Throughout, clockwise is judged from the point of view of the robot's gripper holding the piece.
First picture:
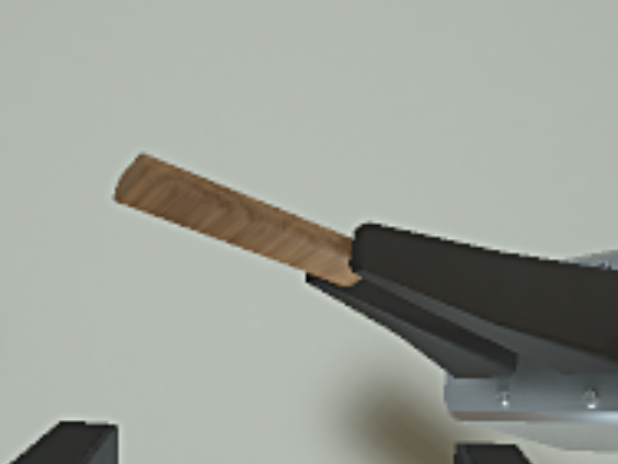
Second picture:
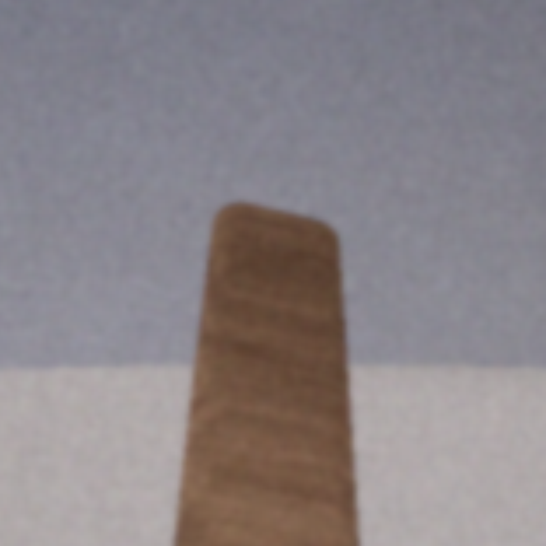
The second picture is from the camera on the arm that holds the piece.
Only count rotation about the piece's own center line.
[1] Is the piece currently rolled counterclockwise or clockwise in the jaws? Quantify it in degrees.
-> Clockwise, 16°
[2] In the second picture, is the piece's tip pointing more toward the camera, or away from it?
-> Away
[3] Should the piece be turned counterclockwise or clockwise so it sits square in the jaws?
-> Counterclockwise
